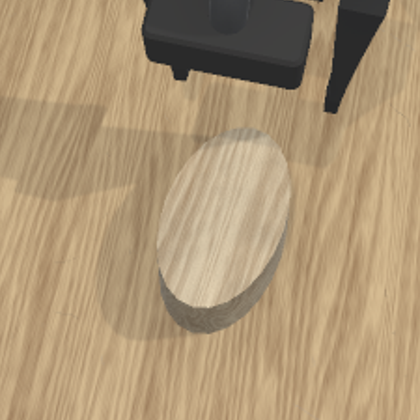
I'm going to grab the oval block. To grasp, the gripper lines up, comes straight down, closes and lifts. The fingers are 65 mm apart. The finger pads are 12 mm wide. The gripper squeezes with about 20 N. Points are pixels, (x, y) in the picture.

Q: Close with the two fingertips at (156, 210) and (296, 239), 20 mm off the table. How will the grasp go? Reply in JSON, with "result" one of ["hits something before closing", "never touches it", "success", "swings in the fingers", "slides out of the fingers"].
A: {"result": "success"}
